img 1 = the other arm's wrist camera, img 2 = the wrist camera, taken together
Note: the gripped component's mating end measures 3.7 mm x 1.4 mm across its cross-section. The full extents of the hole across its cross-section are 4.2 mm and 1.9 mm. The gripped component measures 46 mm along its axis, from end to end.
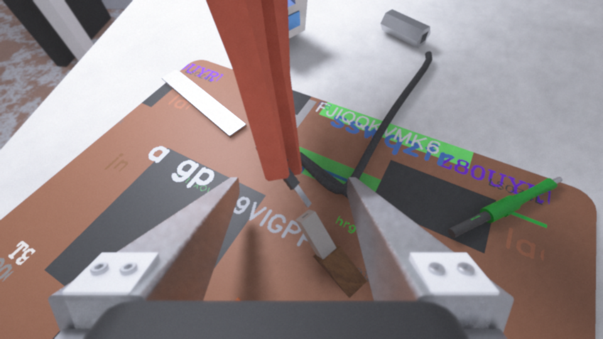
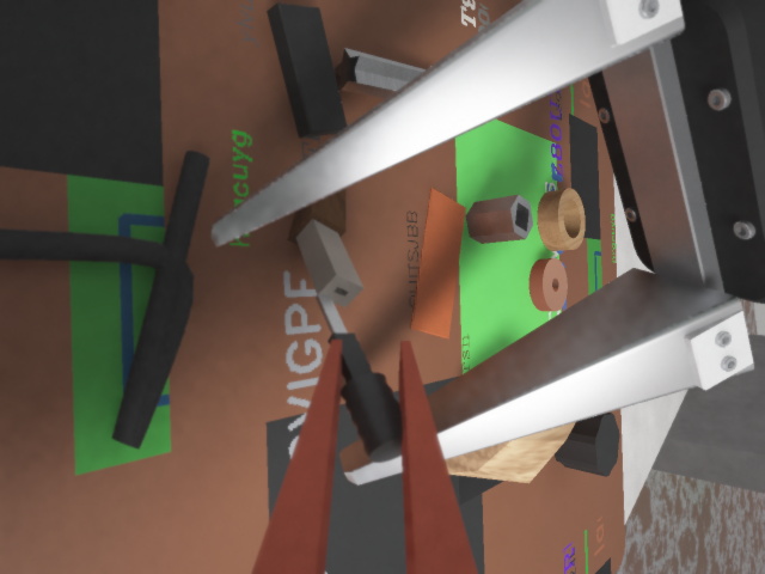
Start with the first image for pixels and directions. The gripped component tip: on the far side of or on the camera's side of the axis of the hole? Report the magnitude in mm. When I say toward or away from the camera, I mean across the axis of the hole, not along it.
4 mm to the far side
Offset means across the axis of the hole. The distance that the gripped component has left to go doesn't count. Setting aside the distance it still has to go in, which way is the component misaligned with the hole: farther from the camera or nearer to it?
Farther
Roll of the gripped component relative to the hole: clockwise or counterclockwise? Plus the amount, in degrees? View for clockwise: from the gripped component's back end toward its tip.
Hard to tell from this view: somewhere between 8° clockwise and 21° counterclockwise. A closer look or another angle would help.
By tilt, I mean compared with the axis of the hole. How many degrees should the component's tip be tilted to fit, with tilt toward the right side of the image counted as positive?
-5°
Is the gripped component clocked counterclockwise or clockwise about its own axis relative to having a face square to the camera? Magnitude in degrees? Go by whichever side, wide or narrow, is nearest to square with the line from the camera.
Hard to tell from this view: probably between 10° clockwise and 63° counterclockwise. A closer look or another angle would help.
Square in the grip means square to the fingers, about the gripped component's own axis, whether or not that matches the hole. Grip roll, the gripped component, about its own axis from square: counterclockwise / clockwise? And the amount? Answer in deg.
Unclear from this view: probably between 48° clockwise and 19° clockwise. A closer look or another angle would help.
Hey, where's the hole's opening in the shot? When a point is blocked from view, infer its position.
(305, 215)
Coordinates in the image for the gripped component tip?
(309, 205)
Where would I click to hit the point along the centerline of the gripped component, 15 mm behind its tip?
(294, 185)
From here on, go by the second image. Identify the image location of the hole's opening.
(341, 291)
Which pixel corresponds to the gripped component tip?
(322, 296)
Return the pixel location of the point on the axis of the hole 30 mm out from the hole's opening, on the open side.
(376, 375)
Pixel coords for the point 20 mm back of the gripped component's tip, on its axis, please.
(348, 353)
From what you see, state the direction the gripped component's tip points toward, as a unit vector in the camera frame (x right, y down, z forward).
[-0.39, -0.68, 0.62]
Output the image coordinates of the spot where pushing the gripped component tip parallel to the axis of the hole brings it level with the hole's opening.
(320, 289)
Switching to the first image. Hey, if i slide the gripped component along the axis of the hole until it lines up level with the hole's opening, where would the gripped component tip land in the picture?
(311, 209)
